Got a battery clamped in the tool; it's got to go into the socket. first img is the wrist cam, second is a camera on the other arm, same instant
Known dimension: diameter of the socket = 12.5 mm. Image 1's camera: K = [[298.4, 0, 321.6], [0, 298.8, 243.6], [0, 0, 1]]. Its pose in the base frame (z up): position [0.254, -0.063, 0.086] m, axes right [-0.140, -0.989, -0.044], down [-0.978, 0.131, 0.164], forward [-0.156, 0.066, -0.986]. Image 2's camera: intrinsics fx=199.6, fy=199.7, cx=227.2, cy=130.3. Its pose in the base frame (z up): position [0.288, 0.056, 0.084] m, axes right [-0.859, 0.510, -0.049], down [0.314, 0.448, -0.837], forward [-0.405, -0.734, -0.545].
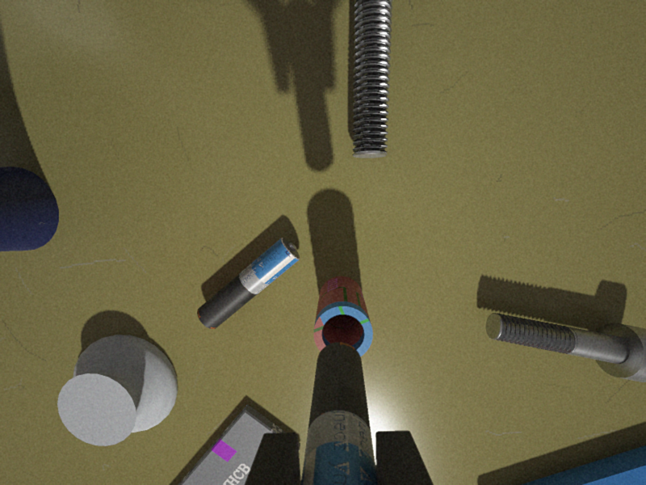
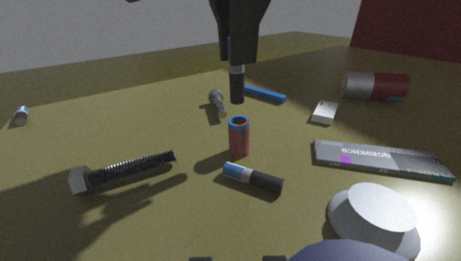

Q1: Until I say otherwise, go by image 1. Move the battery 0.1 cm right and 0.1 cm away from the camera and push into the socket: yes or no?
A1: Yes. It's already straight, so go ahead.
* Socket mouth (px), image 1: (343, 334)
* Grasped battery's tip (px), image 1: (339, 362)
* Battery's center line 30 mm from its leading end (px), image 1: (339, 483)
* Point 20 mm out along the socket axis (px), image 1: (345, 375)
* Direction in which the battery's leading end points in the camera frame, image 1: [0.06, -0.16, 0.98]
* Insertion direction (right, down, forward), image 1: [0.04, -0.16, 0.99]
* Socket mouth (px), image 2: (238, 120)
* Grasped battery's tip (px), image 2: (237, 101)
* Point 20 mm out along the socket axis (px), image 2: (238, 97)
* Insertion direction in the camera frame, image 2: [0.05, 0.84, 0.55]
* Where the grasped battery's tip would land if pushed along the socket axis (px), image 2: (237, 121)
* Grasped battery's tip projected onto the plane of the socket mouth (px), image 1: (338, 330)
